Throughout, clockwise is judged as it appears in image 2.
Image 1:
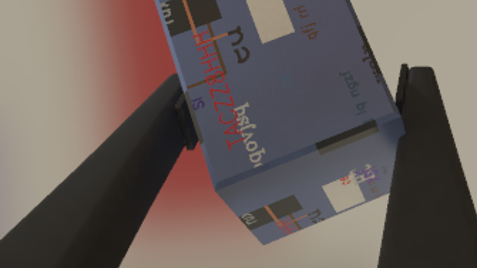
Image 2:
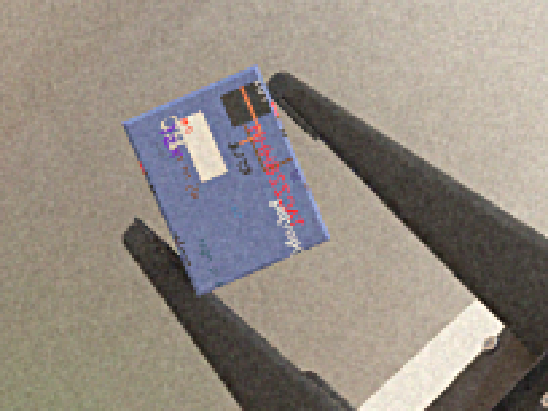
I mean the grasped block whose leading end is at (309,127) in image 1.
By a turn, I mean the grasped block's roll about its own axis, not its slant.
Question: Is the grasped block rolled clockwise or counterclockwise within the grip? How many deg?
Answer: Clockwise, 23°
